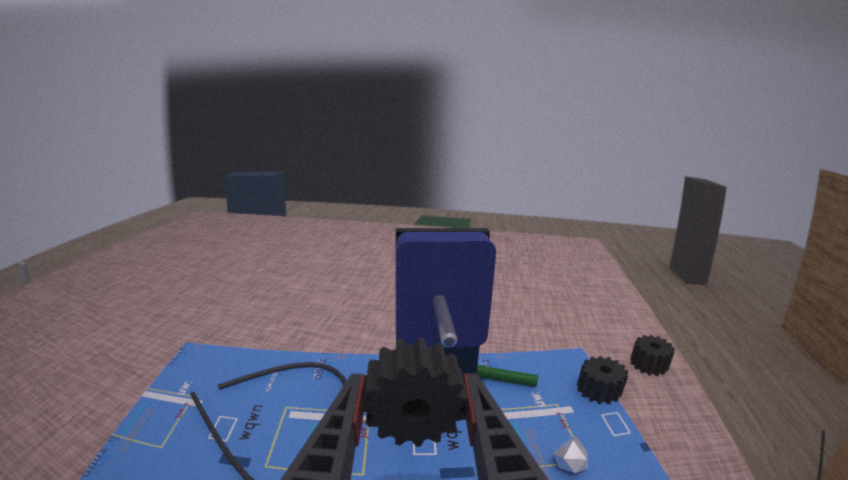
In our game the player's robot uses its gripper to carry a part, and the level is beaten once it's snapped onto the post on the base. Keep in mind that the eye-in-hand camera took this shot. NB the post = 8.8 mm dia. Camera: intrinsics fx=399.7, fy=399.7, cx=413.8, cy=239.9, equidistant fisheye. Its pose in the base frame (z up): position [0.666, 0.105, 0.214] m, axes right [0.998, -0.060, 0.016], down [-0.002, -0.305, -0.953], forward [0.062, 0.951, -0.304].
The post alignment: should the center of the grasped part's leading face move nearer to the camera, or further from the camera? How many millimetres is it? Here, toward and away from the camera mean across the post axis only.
further, 7.3 mm

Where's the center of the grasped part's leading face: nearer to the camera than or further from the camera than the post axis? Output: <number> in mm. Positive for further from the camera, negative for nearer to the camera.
-7.3

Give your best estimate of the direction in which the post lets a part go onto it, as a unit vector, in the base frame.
[0.00, 1.00, 0.00]

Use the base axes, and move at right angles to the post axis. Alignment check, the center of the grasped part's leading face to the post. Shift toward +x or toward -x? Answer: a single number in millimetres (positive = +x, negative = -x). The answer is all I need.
21.1

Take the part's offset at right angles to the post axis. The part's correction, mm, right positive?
20.1 mm

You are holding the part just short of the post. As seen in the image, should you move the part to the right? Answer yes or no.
Yes

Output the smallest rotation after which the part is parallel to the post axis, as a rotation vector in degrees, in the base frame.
[2, 0, 1]

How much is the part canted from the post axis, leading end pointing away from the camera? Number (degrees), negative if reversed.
2

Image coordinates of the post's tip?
(449, 341)

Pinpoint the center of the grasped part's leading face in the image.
(413, 378)

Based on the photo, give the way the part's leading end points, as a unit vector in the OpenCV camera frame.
[-0.05, -0.28, 0.96]

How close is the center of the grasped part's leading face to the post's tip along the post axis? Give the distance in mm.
35.6 mm

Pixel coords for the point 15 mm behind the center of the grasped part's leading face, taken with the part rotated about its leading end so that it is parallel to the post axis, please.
(415, 400)

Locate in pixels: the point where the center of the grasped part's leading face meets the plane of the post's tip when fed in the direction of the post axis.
(409, 336)

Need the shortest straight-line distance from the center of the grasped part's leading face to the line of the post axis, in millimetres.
21.4 mm
